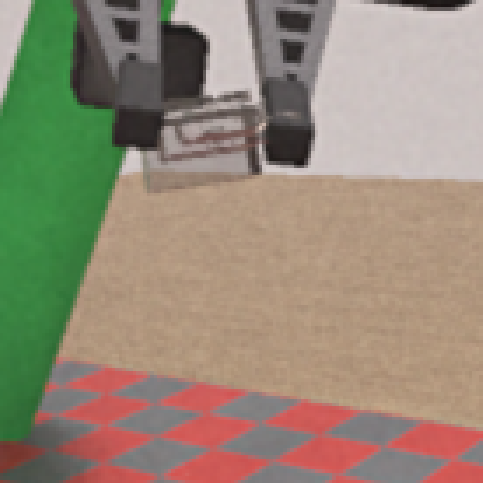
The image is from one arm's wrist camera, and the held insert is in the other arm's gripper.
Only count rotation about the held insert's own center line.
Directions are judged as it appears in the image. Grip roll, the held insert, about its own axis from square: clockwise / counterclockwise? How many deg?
14° counterclockwise
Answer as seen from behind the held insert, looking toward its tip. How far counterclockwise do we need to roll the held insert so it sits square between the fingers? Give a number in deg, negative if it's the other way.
14
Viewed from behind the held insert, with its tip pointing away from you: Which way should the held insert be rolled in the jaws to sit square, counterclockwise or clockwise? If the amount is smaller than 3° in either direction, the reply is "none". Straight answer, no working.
Counterclockwise
